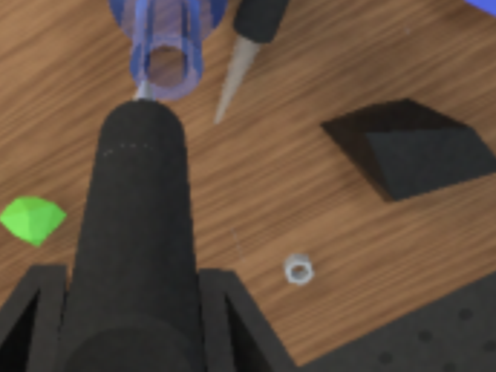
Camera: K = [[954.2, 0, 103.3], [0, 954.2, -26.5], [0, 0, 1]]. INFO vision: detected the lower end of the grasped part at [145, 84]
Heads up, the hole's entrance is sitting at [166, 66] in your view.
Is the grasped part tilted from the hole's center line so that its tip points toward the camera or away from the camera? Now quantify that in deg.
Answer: 8 degrees away
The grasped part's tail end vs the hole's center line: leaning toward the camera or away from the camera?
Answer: toward
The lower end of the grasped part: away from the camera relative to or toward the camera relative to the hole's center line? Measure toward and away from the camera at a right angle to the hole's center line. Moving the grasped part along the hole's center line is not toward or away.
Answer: away
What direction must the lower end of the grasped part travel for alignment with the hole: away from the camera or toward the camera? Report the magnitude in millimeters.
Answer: 1.9 mm toward
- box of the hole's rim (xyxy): [143, 45, 189, 87]
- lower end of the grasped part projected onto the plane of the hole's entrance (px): [146, 73]
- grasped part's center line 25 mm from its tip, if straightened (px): [141, 138]
